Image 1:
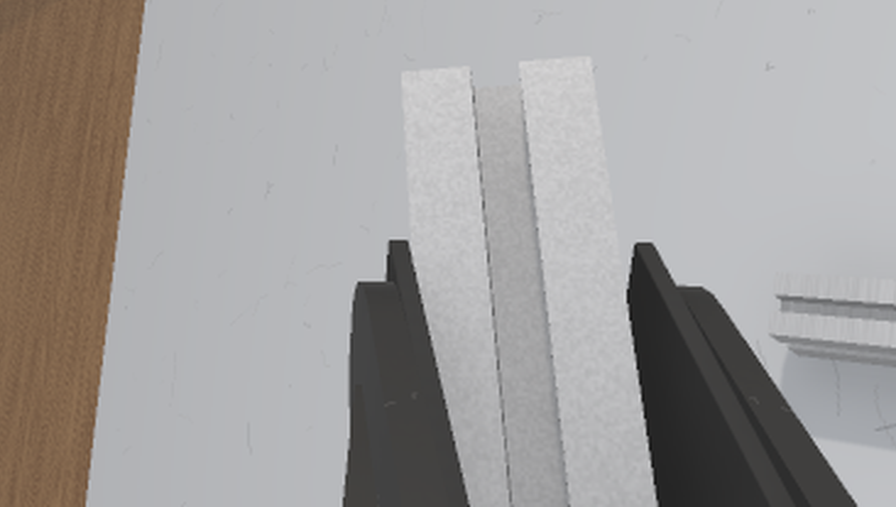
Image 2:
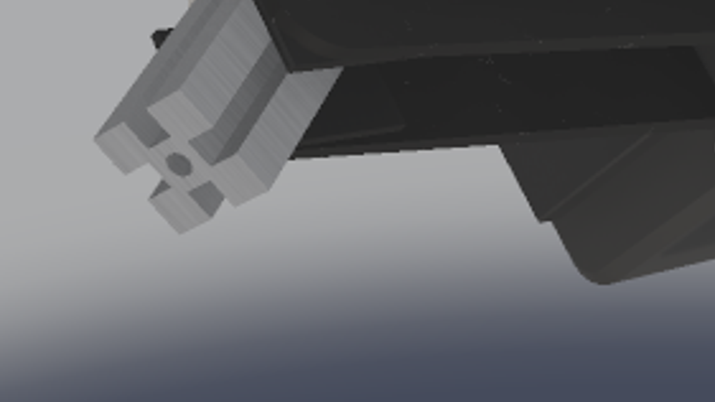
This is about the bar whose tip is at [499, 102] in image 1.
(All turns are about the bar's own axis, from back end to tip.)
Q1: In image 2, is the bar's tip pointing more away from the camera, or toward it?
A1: toward
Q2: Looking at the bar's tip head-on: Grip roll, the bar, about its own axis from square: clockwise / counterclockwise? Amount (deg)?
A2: clockwise, 14.2°
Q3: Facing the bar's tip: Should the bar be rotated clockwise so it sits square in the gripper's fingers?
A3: no
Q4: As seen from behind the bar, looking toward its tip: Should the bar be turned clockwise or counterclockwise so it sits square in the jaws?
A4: clockwise
